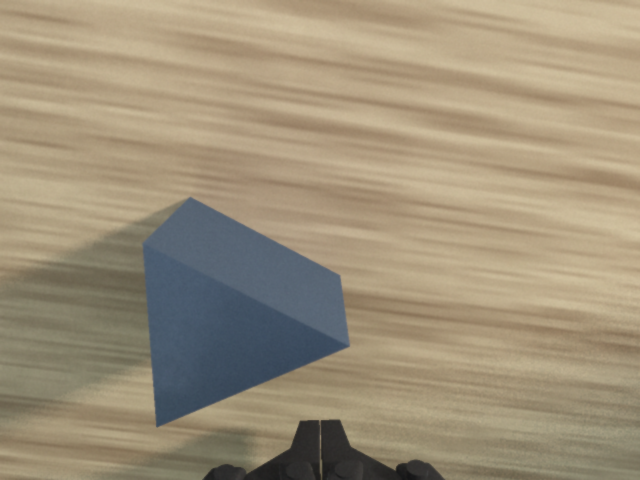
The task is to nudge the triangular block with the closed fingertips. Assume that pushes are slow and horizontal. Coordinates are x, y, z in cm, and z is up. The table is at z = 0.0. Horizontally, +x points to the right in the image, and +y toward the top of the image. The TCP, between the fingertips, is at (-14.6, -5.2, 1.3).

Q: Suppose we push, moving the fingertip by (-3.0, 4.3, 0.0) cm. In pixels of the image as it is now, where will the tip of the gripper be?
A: (190, 289)

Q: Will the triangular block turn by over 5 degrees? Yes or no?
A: Yes

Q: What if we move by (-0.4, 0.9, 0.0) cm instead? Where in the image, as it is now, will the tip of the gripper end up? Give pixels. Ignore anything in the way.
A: (304, 412)
